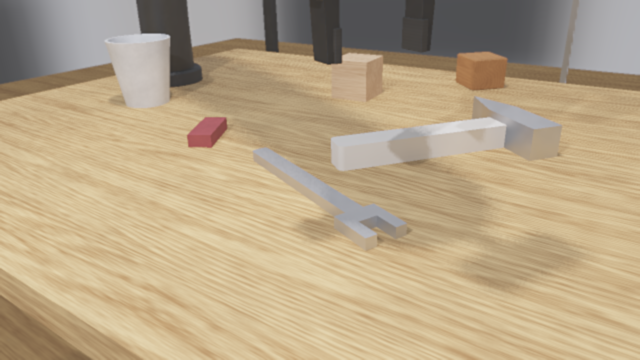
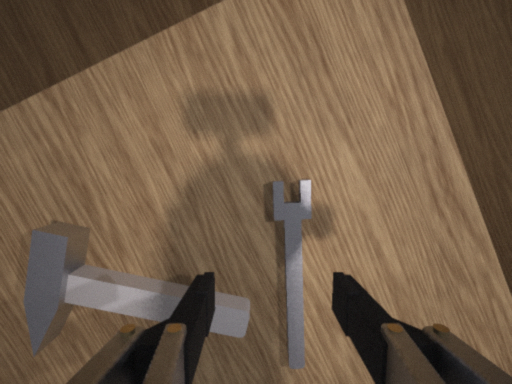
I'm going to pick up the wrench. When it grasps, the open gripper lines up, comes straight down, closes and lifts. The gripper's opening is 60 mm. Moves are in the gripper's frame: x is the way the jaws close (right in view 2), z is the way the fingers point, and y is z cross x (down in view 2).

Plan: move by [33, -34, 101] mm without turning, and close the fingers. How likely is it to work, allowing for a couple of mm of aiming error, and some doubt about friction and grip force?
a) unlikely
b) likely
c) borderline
b
